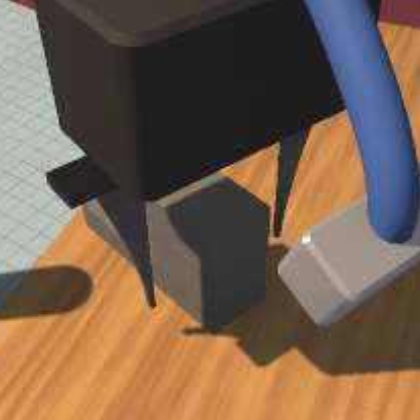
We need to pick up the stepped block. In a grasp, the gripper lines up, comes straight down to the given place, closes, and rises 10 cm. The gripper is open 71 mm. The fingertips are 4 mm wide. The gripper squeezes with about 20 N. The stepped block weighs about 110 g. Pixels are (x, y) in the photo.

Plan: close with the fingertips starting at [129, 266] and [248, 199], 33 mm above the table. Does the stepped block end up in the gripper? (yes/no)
yes
